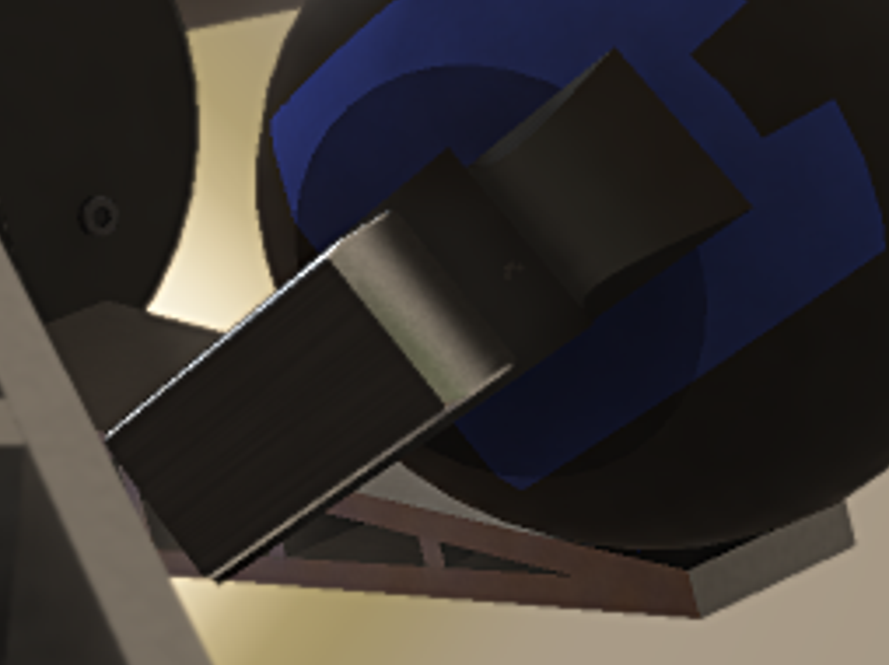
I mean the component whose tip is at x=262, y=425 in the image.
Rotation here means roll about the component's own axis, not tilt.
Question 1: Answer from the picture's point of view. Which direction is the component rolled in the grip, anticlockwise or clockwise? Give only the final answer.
anticlockwise
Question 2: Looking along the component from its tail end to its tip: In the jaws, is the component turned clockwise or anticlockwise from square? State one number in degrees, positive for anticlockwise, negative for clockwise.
-29
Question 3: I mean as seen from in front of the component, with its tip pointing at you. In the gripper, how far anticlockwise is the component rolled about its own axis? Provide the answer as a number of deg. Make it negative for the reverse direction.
+29
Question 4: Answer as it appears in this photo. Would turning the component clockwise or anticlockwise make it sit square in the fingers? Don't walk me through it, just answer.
clockwise
